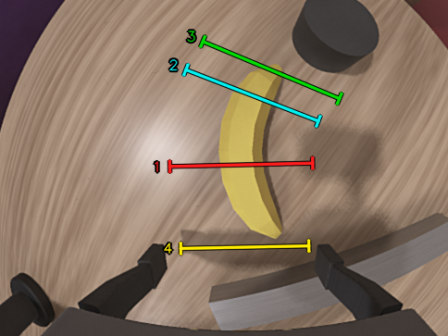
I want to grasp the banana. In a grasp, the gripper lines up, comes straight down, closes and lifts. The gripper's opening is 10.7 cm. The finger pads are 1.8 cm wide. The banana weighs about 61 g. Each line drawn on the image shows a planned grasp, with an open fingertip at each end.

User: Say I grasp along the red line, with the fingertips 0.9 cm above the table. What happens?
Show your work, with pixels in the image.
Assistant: Open fingertips: (169, 166) and (312, 163)
Way in: clear.
The fingers overlap it by 1.7 cm from their tips.
Width at the pads: 3.1 cm
Once gripped, the pads press on it about 5° from head-on.
Weight: about 61 g
Center of mass: (250, 150), 0.9 cm horizontally from the middle of where it's gripped
The pads can hold that.
Answer: It's held firmly, and lifts cleanly.
